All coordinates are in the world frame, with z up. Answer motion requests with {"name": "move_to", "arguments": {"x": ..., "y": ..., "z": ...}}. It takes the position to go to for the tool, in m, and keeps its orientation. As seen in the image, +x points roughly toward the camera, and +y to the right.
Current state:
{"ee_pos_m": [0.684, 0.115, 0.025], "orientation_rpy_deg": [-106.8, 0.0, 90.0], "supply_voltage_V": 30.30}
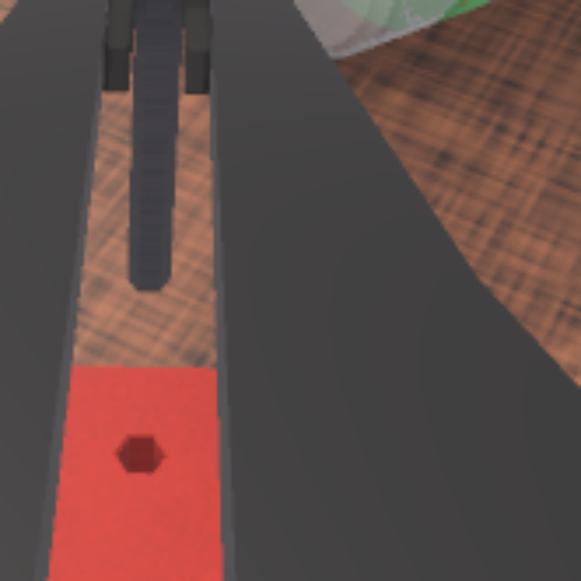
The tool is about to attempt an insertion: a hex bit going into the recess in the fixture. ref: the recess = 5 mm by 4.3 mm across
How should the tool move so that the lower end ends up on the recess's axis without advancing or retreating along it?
{"name": "move_to", "arguments": {"x": 0.684, "y": 0.115, "z": 0.025}}
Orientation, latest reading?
[-106.8, 0.0, 90.0]
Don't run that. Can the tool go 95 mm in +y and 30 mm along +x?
{"name": "move_to", "arguments": {"x": 0.714, "y": 0.210, "z": 0.025}}
